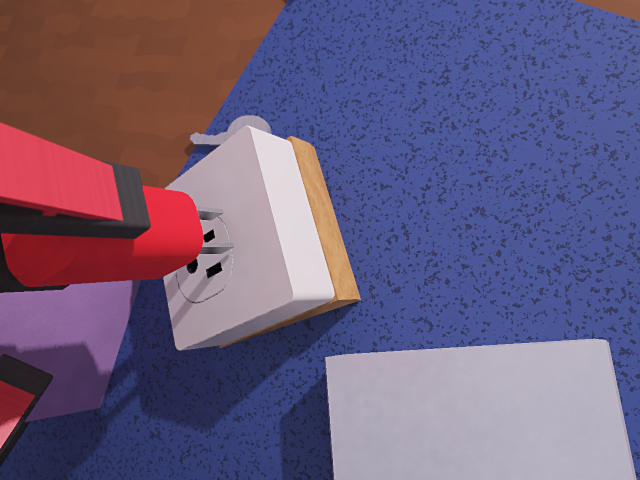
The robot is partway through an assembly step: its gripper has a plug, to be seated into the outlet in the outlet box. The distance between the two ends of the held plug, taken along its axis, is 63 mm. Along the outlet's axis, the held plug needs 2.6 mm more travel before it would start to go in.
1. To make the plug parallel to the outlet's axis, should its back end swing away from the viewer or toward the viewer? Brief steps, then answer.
Tip at [212, 237]
20 mm back along its center line: [168, 235]
If it were straight, that would be at [163, 232]
The difference has a component of 5.4 px toward the viewer
At about 1.87 px/mm, that's 5.4 / 1.87 = 2.9 mm
Its back end leans asin(2.9 / 20) = 8° that way, so its tip points away from the viewer
Final answer: away
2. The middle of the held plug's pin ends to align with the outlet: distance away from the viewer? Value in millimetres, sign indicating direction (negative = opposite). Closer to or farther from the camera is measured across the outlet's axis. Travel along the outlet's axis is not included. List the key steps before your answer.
Tip at [212, 237], outlet at [201, 258]
Gap along the axis ≈ 2.6 mm
Pushed straight in, it lands at [217, 237]
Its miss has a component of 14.2 px toward the viewer
Scale that way ≈ 1.79 px/mm
Offset = 14.2 / 1.79 = 7.9 mm
Final answer: +7.9
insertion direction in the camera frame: [0.60, 0.08, 0.80]
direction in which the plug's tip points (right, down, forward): [0.48, 0.02, 0.88]
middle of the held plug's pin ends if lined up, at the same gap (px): [196, 258]
